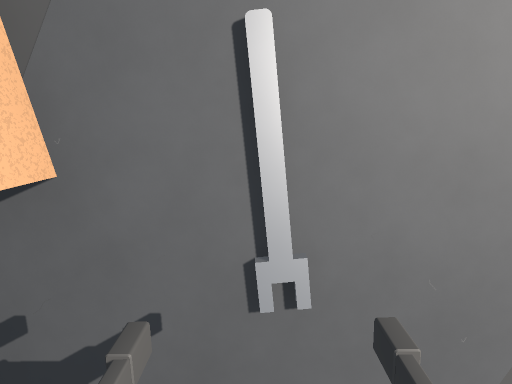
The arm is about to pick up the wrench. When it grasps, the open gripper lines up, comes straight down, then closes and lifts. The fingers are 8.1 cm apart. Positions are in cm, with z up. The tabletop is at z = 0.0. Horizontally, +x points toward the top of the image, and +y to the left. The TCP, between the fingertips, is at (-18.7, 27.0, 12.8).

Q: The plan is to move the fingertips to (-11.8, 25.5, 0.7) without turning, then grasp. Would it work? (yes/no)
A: yes

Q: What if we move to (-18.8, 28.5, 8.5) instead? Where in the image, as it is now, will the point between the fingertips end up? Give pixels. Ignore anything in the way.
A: (229, 283)

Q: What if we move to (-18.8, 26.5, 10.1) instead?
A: (270, 300)

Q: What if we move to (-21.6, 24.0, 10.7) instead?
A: (327, 365)
